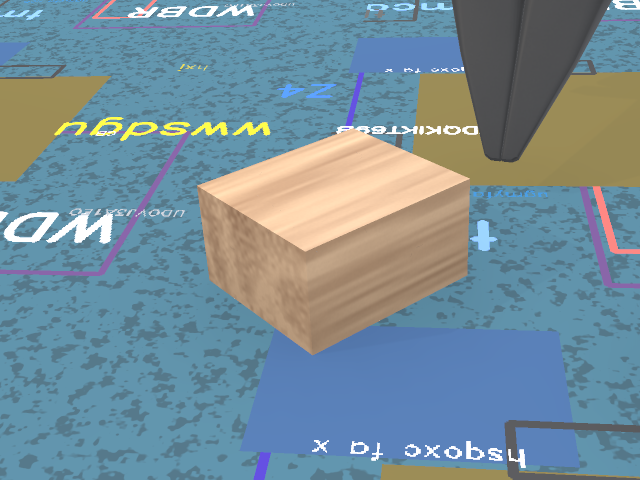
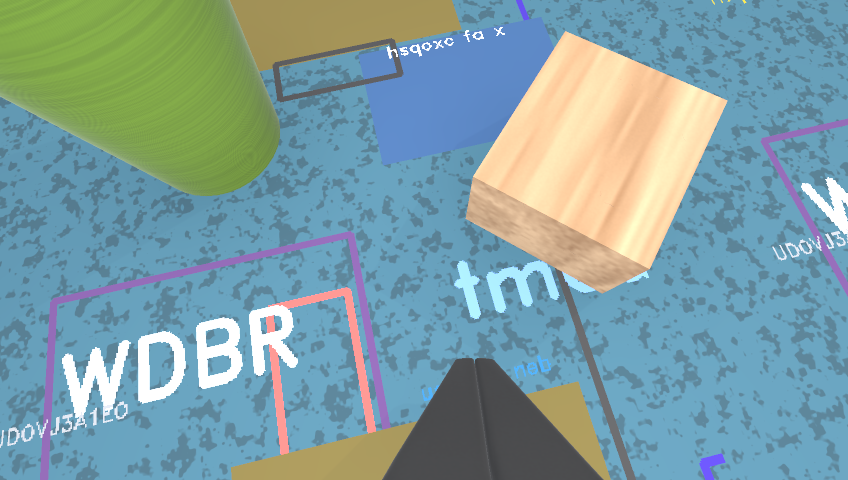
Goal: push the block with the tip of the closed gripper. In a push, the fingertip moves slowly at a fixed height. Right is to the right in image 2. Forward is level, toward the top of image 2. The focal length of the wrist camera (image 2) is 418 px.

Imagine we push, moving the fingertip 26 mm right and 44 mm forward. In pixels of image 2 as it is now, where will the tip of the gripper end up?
(556, 211)

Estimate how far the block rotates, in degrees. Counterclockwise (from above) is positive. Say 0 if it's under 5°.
0

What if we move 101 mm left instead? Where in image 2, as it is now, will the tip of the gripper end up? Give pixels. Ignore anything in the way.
(109, 364)

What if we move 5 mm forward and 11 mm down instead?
(470, 348)
